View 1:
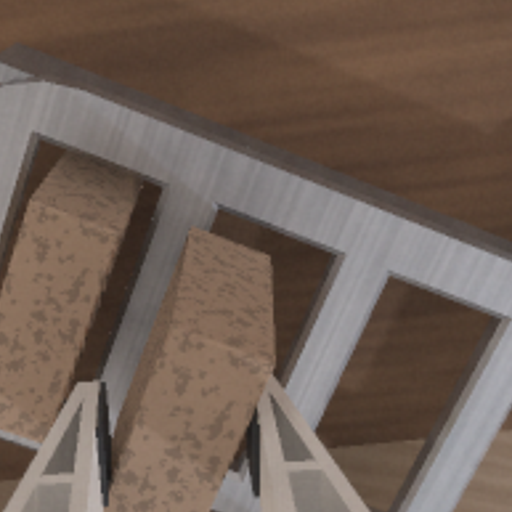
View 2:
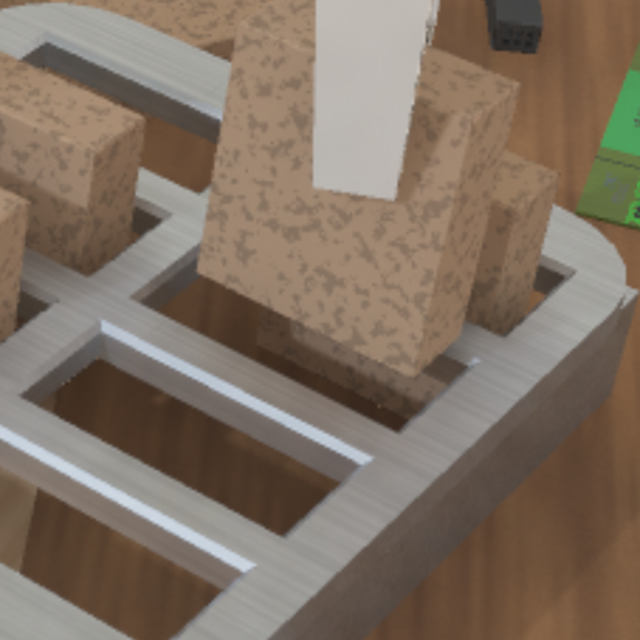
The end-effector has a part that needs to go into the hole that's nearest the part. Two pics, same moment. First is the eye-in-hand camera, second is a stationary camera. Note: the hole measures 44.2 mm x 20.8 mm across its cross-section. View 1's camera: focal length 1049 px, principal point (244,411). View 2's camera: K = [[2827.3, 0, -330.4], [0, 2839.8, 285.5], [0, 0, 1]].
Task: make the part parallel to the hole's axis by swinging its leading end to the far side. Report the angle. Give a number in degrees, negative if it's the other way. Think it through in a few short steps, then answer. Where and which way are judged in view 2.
If it were straight, the part would be seen about 54° from end-on
It's seen about 54° from end-on
Its back end leans 54 - 54 = 0°
Final answer: 0

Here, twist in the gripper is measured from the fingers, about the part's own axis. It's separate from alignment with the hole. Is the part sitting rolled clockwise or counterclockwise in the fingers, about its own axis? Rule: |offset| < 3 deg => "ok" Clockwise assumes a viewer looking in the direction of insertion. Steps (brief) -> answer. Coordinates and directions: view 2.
Across its leading end, its midline runs from (223,255) to (433,357)
Square in the fingers, that would run from (205,279) to (448,332)
So it's rolled about 23° clockwise
Final answer: clockwise

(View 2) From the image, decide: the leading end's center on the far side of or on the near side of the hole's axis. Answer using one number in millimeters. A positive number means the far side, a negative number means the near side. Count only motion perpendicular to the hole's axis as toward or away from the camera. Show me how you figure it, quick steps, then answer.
View 2: leading end at (326,305), hole at (302,328)
View 1: leading end at (191,339), hole at (228,351)
Let g be the gap along the axis, d the offset away from view 2's camera, and s the offset to the right in view 2
s ≈ 2.8 mm
In view 2 it looks 4.0 mm out along the axis: 0.81 g + 0.59 d = 4.0
In view 1 it looks -6.4 mm across the axis (right is positive): -0.99 d - 0.12 s = -6.4
Solving: g = 0.5 mm, d = 6.1 mm
Final answer: 6.1

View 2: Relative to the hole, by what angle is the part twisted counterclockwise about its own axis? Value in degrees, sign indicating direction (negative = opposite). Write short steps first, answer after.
Across its leading end, its midline runs from (223,255) to (433,357)
Matched to the hole, that would run from (223,255) to (433,357)
So it's rolled about 0°
Final answer: 0

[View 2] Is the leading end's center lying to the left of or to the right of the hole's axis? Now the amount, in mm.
right, 2.8 mm

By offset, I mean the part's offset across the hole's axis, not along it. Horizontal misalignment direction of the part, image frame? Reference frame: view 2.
right
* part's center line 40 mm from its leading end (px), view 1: (174,451)
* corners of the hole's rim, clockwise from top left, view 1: (218,210), (337,257), (238,476), (128,438)
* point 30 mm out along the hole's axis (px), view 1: (223,433)
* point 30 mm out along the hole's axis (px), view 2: (334,160)
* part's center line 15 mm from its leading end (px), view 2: (342,223)
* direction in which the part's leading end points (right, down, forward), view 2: [-0.02, 0.80, 0.60]
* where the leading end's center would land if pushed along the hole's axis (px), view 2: (325,308)
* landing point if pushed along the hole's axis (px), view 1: (191,338)
